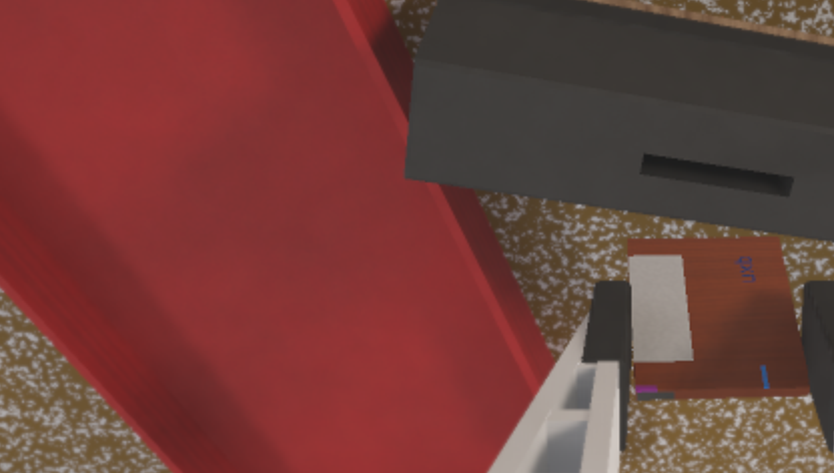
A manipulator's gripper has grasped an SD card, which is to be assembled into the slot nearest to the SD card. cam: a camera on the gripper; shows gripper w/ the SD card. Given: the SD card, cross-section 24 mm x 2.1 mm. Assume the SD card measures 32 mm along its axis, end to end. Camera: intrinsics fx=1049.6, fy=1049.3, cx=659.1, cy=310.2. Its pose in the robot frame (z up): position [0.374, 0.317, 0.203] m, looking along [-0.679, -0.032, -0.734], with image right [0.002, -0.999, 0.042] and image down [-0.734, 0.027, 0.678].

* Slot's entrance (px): (717,175)
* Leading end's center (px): (702,241)
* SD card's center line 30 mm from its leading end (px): (721,383)
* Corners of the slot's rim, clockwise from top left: (643,153), (794,177), (789,197), (639,174)
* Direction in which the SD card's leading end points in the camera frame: [-0.06, -0.70, 0.71]
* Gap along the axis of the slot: 10.7 mm
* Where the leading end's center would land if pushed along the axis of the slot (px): (694,214)
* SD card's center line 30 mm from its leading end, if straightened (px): (731,338)
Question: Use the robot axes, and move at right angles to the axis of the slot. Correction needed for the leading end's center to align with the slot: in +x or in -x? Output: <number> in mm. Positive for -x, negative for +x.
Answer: -6.5
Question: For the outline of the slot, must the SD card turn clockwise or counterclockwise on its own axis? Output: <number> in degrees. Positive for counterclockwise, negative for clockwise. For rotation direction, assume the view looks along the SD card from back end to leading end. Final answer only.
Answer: -11
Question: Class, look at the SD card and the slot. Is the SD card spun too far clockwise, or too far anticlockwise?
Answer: anticlockwise
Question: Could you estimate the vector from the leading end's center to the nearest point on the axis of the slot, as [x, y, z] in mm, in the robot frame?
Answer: [6.5, -3.8, -1.8]
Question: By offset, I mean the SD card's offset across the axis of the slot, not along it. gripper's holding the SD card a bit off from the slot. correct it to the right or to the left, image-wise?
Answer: to the right
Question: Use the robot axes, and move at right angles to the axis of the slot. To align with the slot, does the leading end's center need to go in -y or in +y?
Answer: -y
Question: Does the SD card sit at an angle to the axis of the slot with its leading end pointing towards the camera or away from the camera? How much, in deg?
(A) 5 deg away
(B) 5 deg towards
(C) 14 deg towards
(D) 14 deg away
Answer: C
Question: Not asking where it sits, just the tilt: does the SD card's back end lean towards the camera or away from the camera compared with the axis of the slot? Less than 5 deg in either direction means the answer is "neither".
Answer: Away
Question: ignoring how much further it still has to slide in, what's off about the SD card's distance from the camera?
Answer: it's too far
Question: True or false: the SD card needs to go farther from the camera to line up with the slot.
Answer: False
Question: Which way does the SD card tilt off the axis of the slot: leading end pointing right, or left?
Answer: Right
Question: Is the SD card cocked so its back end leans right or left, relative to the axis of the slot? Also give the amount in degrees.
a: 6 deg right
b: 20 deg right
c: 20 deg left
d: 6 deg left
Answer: d
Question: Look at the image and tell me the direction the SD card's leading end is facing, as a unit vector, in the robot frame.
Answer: [0.03, 0.02, -1.00]
